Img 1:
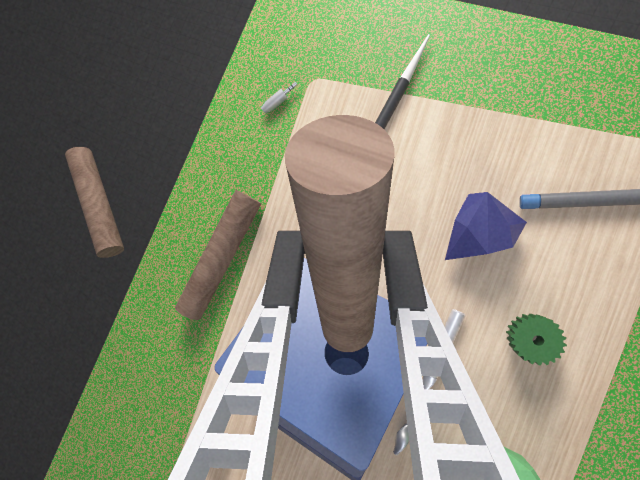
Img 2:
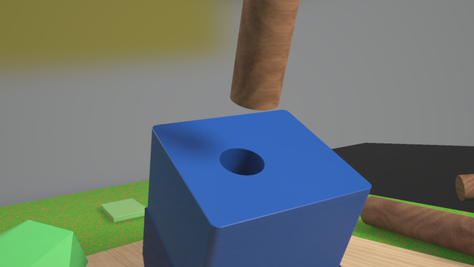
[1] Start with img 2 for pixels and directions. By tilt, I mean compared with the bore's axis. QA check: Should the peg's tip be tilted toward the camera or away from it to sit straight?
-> The tip should be tilted 2.6° away from the camera.

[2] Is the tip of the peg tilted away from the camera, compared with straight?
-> No

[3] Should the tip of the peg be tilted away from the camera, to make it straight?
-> Yes
